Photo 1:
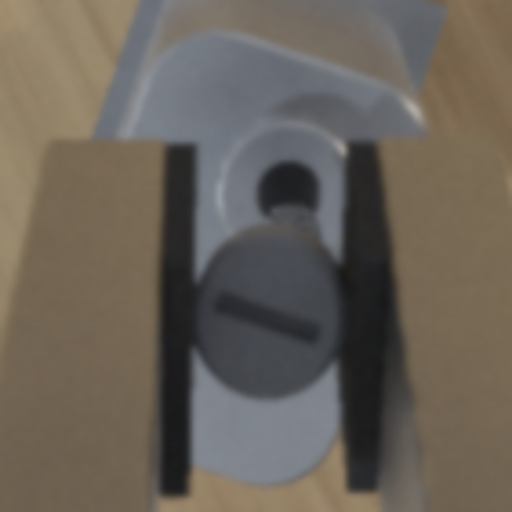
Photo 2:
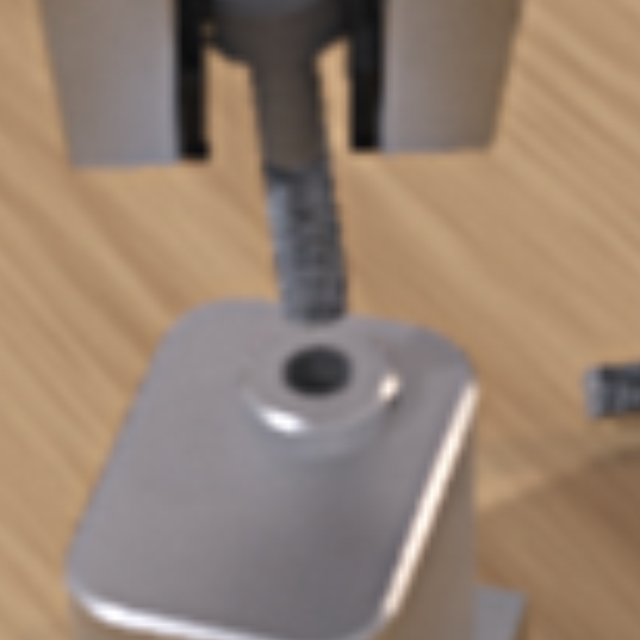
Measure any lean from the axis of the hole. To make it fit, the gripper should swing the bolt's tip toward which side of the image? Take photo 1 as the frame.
Left
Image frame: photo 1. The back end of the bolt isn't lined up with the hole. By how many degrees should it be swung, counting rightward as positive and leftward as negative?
+3°
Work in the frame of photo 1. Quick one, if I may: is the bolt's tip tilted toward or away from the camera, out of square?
Away
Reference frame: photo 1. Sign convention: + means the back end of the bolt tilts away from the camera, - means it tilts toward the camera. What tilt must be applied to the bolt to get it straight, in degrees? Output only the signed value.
+9
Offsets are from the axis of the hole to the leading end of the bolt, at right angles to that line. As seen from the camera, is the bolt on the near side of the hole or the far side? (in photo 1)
far
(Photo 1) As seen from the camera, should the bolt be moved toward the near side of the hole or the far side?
near
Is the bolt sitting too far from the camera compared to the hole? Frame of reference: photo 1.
Yes
